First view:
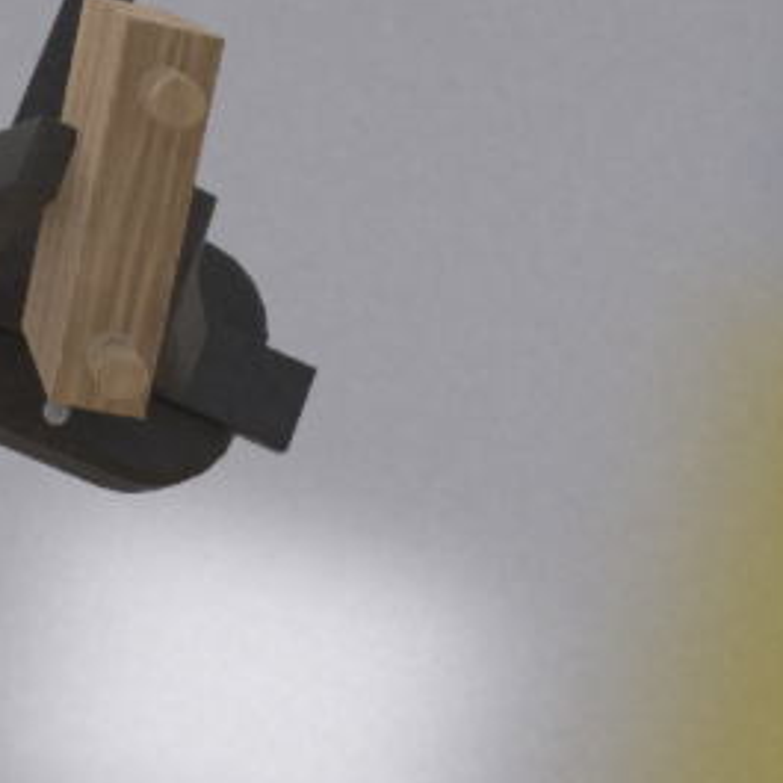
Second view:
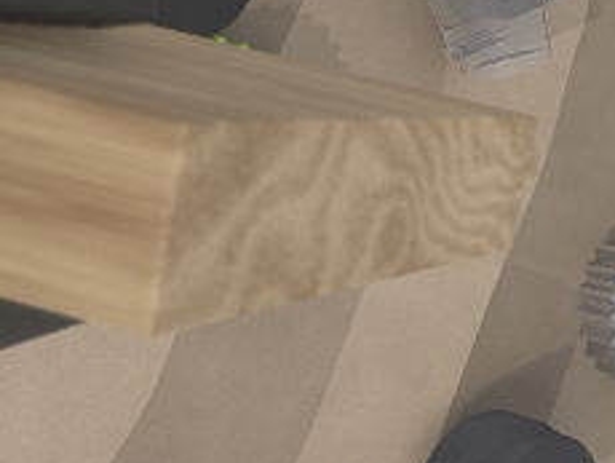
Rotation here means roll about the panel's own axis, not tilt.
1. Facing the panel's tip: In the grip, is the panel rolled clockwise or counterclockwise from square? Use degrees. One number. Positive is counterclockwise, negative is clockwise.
13
